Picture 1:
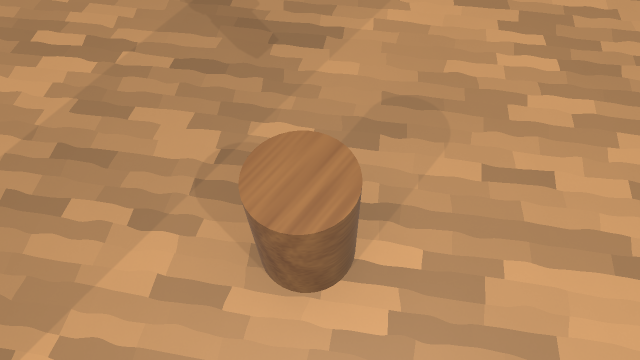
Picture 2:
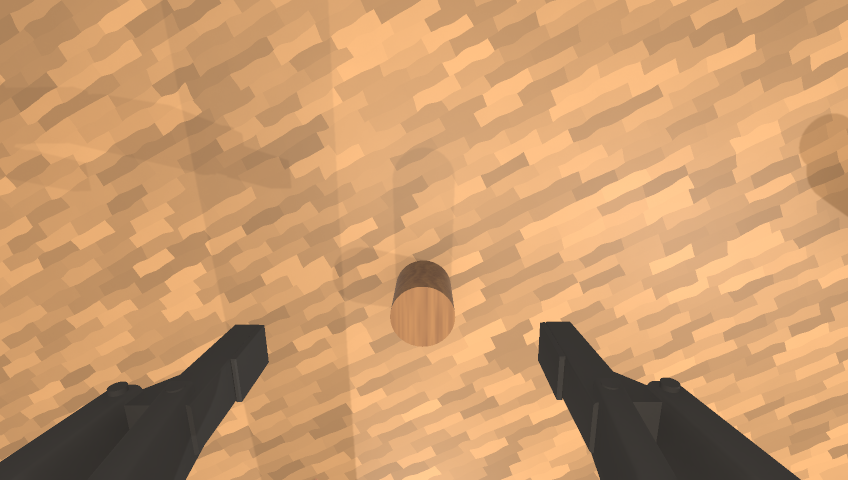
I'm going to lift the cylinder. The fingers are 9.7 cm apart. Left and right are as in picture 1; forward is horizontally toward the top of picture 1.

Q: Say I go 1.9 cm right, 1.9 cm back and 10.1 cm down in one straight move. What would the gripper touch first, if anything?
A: Nothing
